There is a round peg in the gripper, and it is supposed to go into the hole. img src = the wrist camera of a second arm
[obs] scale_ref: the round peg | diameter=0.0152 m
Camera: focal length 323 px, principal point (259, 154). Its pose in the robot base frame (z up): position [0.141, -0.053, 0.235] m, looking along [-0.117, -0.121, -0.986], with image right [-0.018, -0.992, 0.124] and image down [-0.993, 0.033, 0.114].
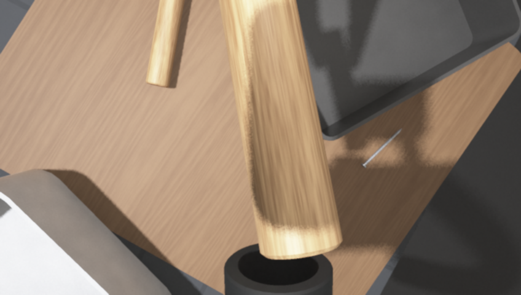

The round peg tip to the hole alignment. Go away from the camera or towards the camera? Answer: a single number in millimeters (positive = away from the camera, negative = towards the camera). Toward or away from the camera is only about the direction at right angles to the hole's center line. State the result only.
1.6

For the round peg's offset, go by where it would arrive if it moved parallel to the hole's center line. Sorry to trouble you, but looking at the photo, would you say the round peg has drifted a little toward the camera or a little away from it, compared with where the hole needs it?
toward

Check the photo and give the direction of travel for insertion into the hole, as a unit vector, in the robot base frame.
[-1.00, 0.00, -0.04]

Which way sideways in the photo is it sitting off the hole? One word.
right

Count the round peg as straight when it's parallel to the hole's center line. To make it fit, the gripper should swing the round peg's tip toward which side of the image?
Left

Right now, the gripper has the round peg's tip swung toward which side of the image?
Right

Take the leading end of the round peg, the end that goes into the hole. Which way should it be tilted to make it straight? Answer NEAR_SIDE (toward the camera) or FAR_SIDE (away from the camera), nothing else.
FAR_SIDE

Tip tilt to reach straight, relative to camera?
14.9° away from the camera.
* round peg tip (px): (301, 249)
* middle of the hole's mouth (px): (277, 263)
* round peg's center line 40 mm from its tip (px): (265, 45)
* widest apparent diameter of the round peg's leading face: 74 px
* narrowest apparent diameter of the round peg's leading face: 14 px
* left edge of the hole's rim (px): (238, 262)
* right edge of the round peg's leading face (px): (338, 243)
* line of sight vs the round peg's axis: 79.6 degrees
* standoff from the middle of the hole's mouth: 3.6 mm
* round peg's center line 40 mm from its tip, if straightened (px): (303, 20)
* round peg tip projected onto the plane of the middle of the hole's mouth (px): (301, 268)
